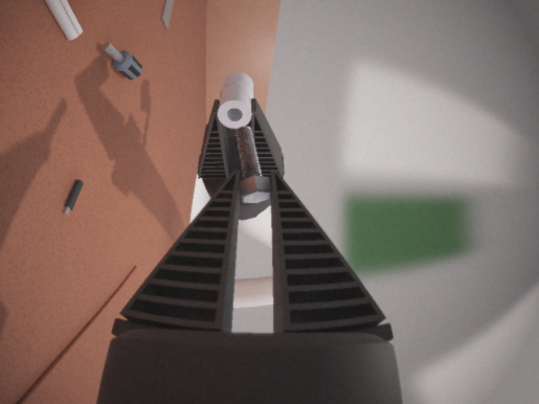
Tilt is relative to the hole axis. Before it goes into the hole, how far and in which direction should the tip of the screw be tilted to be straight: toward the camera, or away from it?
15° away from the camera

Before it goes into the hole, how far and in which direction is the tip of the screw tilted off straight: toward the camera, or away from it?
15° toward the camera

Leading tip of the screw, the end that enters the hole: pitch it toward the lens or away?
Away

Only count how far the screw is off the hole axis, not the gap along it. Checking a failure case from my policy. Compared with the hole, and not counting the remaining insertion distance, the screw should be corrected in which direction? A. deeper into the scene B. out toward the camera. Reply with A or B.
A

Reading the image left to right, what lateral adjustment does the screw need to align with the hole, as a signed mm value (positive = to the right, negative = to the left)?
-6.4 mm

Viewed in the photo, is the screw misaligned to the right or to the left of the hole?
Right

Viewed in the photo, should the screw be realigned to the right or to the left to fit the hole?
Left

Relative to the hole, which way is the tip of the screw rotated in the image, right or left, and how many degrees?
Left, 12 degrees
